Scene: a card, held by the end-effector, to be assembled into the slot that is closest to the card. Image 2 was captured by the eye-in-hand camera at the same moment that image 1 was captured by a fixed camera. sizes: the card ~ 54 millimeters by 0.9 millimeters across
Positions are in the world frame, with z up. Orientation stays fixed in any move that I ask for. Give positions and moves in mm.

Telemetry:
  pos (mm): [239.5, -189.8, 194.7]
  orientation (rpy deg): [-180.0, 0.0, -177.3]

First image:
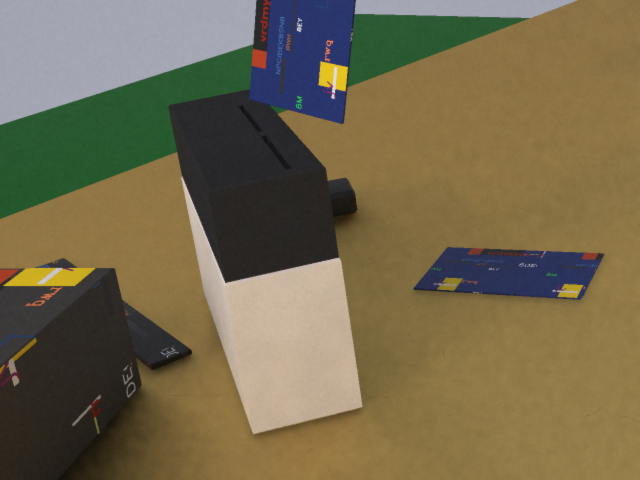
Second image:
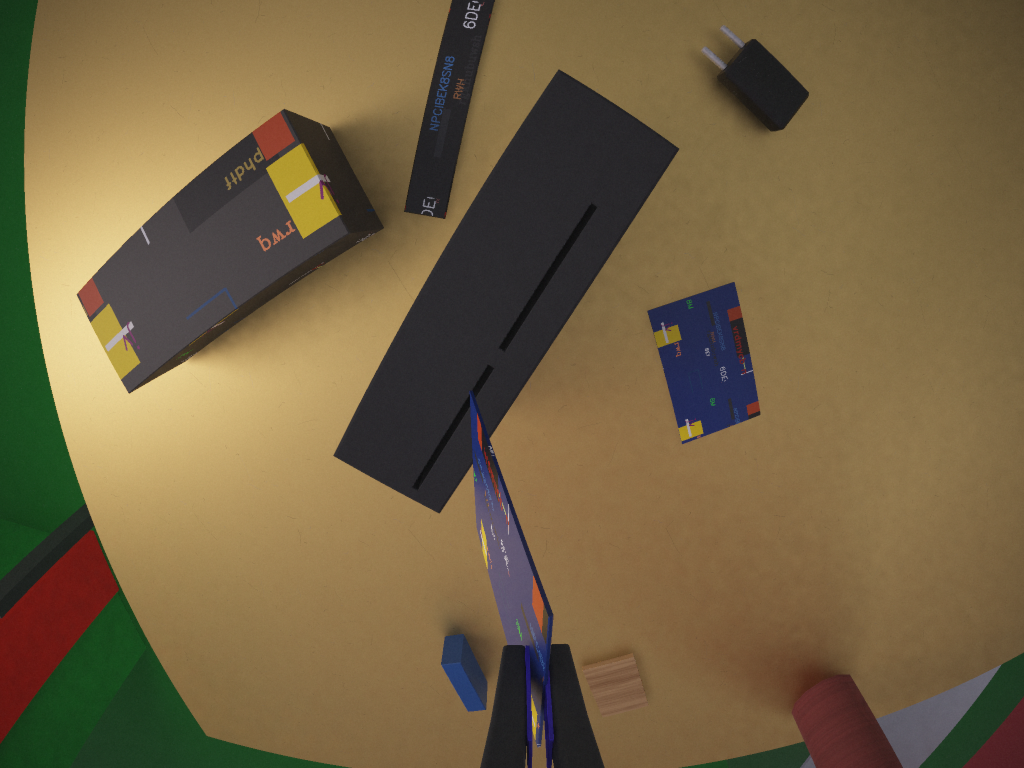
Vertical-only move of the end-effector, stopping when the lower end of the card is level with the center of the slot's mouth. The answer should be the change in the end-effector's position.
[0.0, 0.0, -14.5]

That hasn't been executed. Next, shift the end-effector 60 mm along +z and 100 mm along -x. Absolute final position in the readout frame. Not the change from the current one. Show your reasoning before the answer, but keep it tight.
Now at [239.5, -189.8, 194.7]
Move by [-100.0, 0.0, 60.0]
x: 239.5 - 100.0 = 139.5
y: -189.8 + 0.0 = -189.8
z: 194.7 + 60.0 = 254.7
=> [139.5, -189.8, 254.7]
